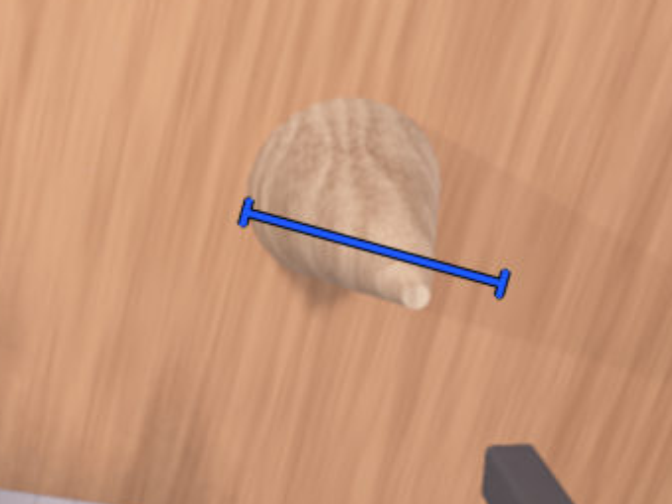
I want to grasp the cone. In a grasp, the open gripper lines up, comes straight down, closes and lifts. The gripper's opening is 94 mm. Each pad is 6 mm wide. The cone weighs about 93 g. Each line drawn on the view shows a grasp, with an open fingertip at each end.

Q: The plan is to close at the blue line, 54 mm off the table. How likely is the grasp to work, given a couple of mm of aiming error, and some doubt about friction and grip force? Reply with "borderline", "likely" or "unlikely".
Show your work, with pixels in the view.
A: Open fingertips: (245, 212) and (502, 283)
Way in: clear.
The fingers overlap it by 39 mm from their tips.
Width at the pads: 35 mm
Once gripped, the pads press on it about 20° from head-on.
Weight: about 93 g
Center of mass: (360, 216), 1 mm horizontally from the middle of where it's gripped
The pads can hold that.
Answer: likely
